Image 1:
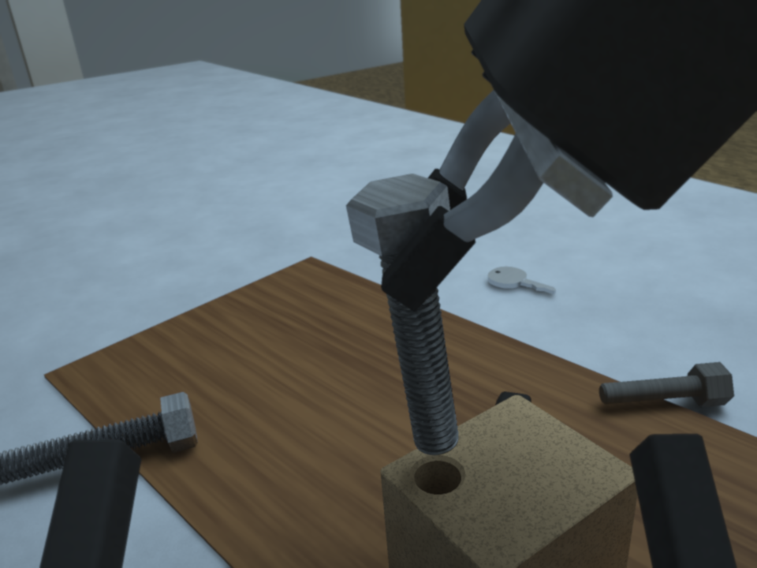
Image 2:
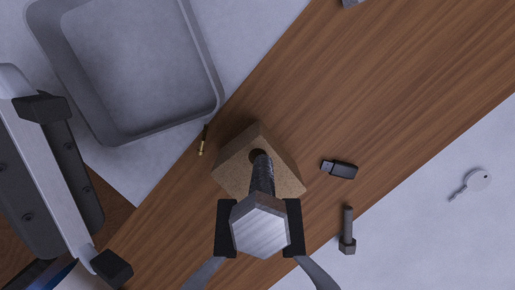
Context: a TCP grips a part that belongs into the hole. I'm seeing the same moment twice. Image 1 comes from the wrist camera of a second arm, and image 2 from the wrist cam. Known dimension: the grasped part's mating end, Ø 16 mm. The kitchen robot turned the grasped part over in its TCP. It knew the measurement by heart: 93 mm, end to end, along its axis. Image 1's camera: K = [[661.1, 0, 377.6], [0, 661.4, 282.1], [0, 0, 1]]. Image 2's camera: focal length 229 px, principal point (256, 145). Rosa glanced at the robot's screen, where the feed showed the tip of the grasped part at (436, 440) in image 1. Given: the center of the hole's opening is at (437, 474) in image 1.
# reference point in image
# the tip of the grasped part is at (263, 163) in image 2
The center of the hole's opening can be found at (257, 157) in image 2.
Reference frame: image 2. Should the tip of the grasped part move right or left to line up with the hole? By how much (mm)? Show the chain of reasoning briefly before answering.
Tip at (263, 163), hole at (257, 157)
Gap along the axis ≈ 11.1 mm
Pushed straight in, it lands at (263, 157)
Its miss has a component of 5.4 px right
Scale that way ≈ 1.16 px/mm
Offset = 5.4 / 1.16 = 4.7 mm
Final answer: left, 4.7 mm
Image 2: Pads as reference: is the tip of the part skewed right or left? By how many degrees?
right, 2 deg
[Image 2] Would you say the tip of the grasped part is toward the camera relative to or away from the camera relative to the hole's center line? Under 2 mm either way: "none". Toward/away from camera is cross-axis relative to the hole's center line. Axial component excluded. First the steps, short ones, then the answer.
Image 2: tip at (263, 163), hole at (257, 157)
Image 1: tip at (436, 440), hole at (437, 474)
Let g be the gap along the axis, d the offset away from image 2's camera, and s the offset to the right in image 2
s ≈ 4.6 mm
In image 2 it looks 4.4 mm out along the axis: 0.39 g + 0.92 d - 0.03 s = 4.4
In image 1 it looks 11.2 mm out along the axis: 0.73 g + 0.02 d + 0.69 s = 11.2
Solving: g = 11.0 mm, d = 0.3 mm
Final answer: none
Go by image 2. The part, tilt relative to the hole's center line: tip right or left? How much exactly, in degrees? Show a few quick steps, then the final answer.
Tip at (263, 163)
50 mm back along its center line: (262, 189)
If it were straight, that would be at (265, 196)
The difference has a component of 3.2 px left
At about 1.65 px/mm, that's 3.2 / 1.65 = 1.9 mm
Its tail end leans asin(1.9 / 50) = 2° that way, so its tip points right
Final answer: right, 2 deg
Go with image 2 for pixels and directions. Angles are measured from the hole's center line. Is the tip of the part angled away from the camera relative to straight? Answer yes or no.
yes
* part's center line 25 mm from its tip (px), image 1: (427, 383)
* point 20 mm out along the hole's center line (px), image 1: (435, 428)
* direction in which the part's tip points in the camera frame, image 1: [0.17, 0.86, 0.48]
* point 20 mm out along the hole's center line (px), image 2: (257, 167)
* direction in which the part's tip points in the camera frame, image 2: [0.05, -0.25, 0.97]
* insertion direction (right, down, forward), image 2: [0.00, -0.34, 0.94]
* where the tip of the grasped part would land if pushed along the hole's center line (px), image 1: (437, 464)
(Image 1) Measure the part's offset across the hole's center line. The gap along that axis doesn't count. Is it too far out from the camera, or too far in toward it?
Too far out from the camera, 4.6 mm.
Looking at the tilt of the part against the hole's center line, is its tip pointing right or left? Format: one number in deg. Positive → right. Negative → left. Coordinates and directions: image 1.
5
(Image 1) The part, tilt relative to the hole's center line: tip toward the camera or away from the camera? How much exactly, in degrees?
away, 2 deg
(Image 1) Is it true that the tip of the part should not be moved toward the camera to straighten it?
No
